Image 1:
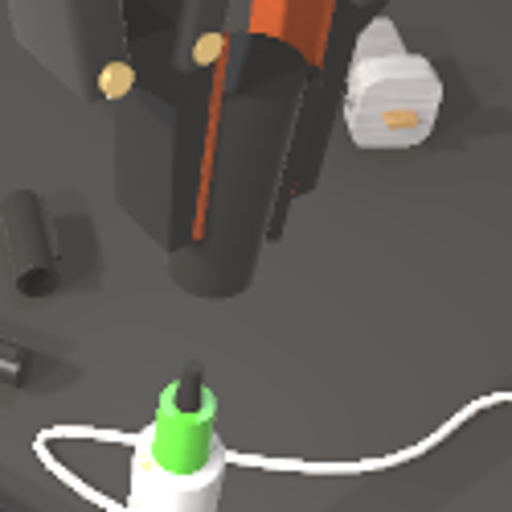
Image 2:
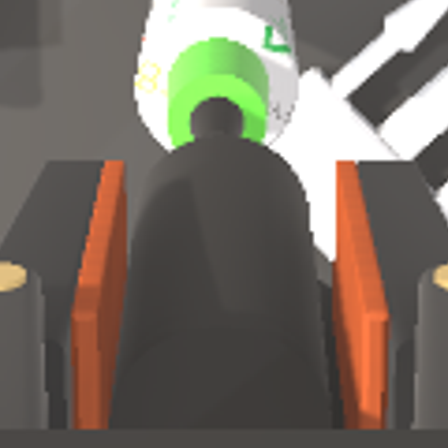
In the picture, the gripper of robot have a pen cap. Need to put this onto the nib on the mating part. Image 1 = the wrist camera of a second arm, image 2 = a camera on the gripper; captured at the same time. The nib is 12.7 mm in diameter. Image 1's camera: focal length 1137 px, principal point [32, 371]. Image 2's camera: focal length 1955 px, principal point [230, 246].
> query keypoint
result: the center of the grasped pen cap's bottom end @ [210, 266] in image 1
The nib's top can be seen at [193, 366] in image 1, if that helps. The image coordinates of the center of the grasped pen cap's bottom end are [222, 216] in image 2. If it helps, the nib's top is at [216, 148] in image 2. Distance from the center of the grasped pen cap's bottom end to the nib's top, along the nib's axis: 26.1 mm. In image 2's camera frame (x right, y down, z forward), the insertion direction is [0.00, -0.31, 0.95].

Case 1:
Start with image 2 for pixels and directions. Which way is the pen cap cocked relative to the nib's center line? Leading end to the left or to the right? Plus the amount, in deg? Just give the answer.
0 degrees
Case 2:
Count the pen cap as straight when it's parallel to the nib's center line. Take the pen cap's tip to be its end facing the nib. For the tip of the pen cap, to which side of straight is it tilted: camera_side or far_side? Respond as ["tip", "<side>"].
["tip", "camera_side"]
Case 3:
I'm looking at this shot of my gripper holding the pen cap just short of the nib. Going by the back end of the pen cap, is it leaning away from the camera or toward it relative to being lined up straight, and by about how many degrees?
Away from the camera, 4°
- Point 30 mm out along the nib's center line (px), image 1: [210, 253]
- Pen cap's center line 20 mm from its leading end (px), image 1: [228, 183]
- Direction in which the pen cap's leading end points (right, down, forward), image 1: [-0.03, 0.63, 0.78]
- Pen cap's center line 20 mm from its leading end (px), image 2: [221, 300]
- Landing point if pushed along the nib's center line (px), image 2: [223, 144]
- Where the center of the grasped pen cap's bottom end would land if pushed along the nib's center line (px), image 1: [195, 362]
